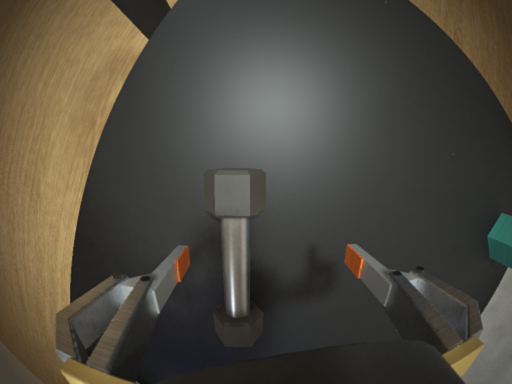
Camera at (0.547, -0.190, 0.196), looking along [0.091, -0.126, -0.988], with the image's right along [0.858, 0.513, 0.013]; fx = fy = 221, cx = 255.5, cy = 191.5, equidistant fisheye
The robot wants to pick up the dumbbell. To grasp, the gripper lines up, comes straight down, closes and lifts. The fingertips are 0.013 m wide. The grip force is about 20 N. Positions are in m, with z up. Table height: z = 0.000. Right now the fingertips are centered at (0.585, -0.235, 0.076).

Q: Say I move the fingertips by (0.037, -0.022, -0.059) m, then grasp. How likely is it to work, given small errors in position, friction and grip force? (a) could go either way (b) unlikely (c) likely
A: b

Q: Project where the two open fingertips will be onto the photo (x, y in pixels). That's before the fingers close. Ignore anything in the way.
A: (232, 265) and (336, 262)

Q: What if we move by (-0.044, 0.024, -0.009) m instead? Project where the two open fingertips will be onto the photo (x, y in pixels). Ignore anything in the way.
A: (152, 183) and (308, 183)

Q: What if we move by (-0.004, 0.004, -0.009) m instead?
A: (190, 241) and (339, 241)
